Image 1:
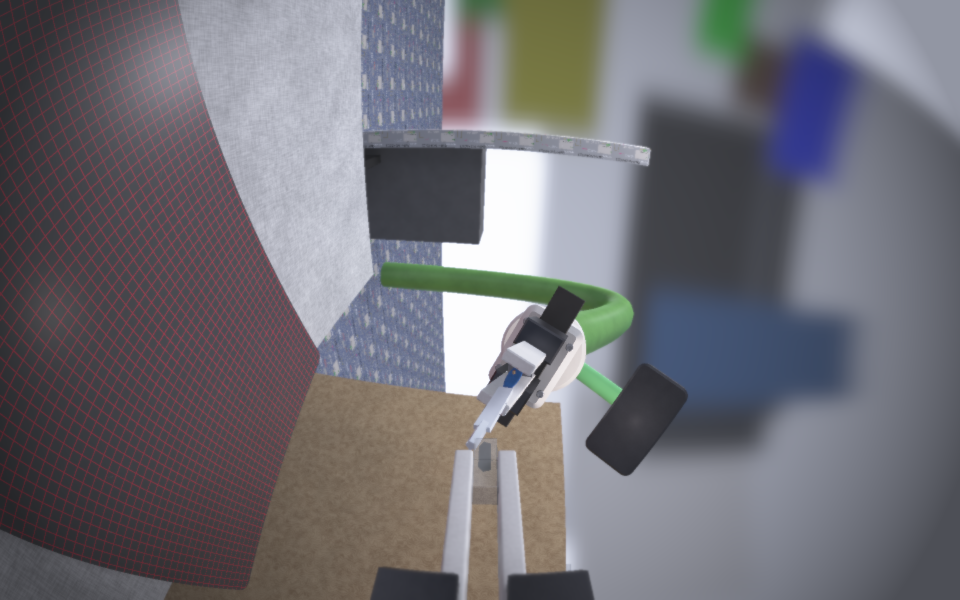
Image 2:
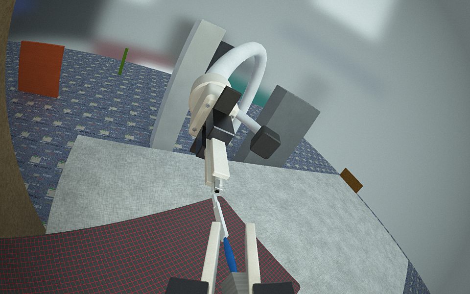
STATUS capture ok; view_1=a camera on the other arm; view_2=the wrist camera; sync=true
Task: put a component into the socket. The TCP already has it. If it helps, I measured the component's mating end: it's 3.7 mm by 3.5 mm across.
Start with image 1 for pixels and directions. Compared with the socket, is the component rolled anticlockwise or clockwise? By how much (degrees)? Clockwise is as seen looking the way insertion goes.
2° anticlockwise

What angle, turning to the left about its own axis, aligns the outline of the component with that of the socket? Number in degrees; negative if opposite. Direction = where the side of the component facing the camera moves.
2

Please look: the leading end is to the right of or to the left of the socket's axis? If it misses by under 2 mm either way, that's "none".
left

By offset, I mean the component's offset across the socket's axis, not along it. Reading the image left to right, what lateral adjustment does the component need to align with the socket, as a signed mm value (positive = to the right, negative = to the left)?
+5 mm

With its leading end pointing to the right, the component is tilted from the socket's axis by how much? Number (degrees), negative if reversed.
-17

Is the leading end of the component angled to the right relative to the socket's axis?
no

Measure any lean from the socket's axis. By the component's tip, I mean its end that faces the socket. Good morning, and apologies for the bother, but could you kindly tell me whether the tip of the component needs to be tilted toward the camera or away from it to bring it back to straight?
Toward

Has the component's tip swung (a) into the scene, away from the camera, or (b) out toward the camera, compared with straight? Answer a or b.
a

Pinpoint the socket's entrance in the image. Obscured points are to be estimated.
(485, 446)

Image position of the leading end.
(470, 445)

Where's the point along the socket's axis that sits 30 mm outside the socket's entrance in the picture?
(486, 404)

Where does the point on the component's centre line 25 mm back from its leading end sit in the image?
(494, 409)

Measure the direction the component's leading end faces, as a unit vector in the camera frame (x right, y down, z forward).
[-0.32, 0.22, -0.92]

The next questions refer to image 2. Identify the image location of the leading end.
(213, 195)

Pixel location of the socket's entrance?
(217, 191)

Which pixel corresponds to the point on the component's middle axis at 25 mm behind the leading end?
(219, 218)

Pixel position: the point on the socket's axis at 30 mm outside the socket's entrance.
(216, 227)

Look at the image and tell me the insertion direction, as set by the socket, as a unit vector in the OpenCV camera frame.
[-0.05, -0.57, 0.82]

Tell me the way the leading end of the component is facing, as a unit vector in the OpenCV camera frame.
[-0.23, -0.35, 0.91]

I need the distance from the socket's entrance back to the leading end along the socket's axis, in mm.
1

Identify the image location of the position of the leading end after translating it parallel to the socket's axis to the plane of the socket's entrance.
(213, 195)

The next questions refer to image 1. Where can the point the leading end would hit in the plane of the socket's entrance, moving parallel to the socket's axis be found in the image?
(470, 447)

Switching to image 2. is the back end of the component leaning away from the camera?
no

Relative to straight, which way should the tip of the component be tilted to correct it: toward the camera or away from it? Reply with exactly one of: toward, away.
toward

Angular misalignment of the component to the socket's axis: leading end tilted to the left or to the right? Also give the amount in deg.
9° left

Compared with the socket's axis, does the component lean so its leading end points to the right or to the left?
left

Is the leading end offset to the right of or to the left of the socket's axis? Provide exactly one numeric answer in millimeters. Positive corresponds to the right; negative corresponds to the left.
-2

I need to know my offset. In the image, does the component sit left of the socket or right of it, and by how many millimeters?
Left of it, 2 mm
